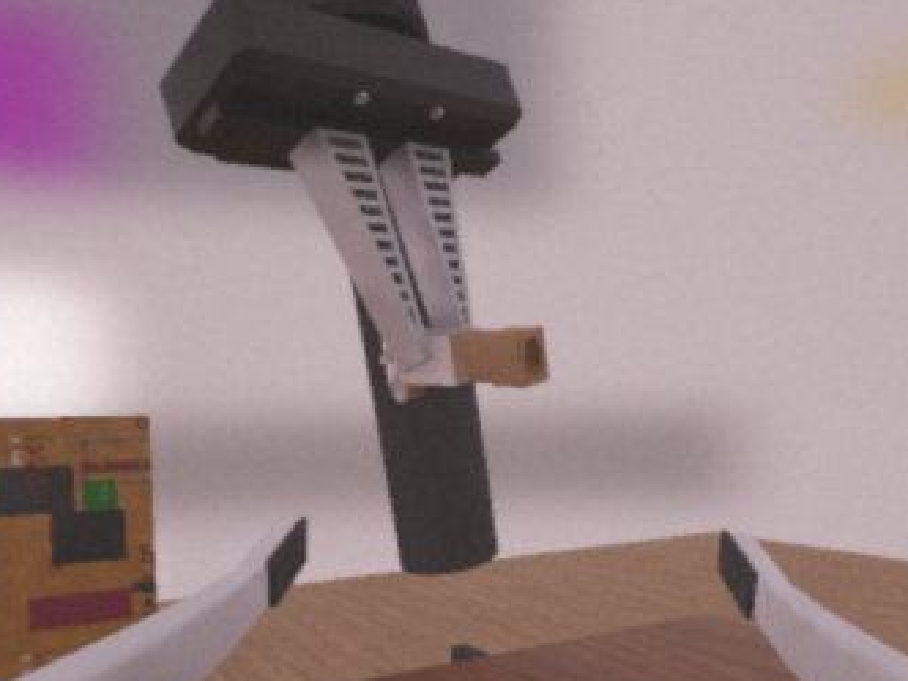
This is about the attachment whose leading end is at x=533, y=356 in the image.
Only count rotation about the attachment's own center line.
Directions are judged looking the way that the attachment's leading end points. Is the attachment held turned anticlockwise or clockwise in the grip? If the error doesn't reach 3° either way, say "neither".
Clockwise
